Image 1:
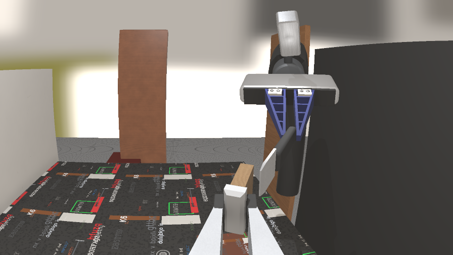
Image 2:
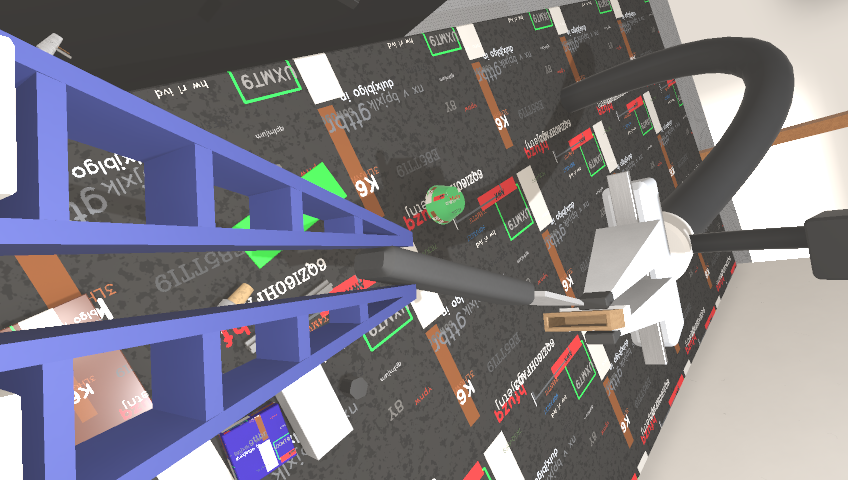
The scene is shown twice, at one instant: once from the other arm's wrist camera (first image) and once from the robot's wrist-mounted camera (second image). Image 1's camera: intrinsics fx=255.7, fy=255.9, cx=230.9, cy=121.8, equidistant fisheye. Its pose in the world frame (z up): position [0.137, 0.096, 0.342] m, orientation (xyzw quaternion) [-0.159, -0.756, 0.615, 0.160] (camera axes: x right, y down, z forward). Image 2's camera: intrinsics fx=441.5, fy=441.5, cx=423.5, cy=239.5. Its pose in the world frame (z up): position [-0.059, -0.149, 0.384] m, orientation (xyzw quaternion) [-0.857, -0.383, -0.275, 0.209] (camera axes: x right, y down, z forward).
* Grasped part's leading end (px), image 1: (259, 183)
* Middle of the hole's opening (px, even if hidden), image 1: (246, 183)
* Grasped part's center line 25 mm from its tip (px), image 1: (270, 167)
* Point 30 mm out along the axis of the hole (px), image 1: (256, 158)
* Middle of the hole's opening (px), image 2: (575, 321)
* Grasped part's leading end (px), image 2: (563, 304)
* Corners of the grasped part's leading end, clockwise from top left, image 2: (543, 303), (584, 302), (584, 305), (543, 305)
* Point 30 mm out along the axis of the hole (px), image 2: (547, 325)
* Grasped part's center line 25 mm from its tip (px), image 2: (531, 297)
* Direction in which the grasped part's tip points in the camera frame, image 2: [0.70, 0.21, 0.68]
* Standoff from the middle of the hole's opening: 5.2 mm
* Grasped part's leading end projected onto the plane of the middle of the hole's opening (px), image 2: (567, 304)
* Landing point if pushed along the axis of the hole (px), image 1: (258, 188)
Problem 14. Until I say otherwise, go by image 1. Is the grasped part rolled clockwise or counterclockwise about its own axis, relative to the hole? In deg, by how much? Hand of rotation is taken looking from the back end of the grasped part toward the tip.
3° clockwise
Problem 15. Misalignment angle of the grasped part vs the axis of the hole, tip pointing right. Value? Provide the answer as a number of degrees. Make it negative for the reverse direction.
-9
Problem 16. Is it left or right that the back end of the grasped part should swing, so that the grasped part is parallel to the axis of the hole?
Left
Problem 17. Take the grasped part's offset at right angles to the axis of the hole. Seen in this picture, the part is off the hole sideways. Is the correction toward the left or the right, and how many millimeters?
Toward the left, 8.0 mm
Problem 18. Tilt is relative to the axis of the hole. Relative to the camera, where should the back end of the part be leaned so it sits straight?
Toward the camera
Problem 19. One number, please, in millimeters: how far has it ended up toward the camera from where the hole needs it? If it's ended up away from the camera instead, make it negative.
-0.9 mm
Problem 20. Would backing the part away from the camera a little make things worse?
Yes
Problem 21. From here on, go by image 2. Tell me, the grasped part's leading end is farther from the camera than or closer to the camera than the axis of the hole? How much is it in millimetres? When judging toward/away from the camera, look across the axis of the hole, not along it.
2.3 mm farther
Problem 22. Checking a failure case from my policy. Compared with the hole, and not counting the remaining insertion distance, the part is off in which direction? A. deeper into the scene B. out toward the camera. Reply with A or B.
A
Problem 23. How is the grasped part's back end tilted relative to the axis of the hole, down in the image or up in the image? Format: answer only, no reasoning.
Up
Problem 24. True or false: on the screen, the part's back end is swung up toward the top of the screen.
True
